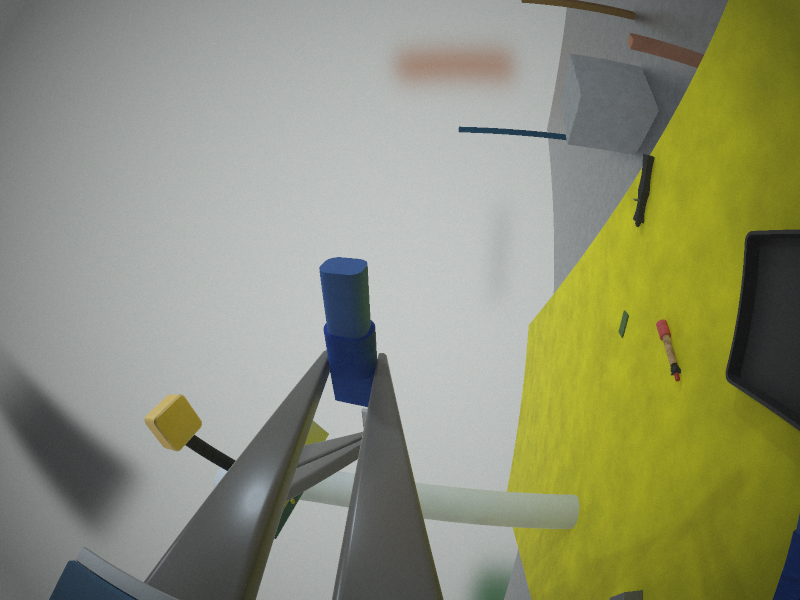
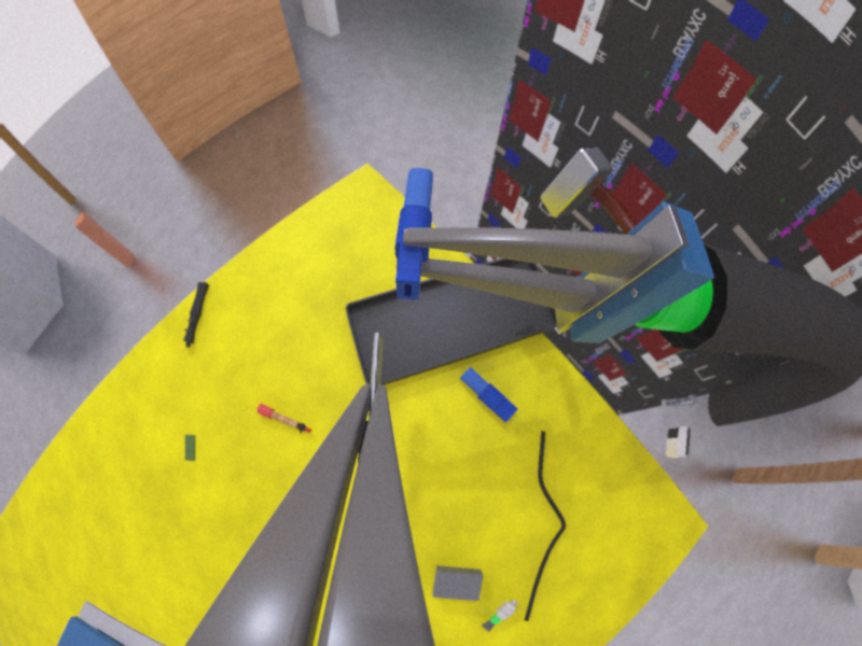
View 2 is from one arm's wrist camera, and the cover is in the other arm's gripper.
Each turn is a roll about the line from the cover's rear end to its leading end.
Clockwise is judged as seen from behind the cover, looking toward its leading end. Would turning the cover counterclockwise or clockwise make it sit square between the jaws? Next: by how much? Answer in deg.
Counterclockwise, 10°

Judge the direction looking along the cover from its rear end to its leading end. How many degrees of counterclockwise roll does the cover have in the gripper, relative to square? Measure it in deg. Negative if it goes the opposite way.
-10

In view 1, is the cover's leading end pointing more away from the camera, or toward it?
Away
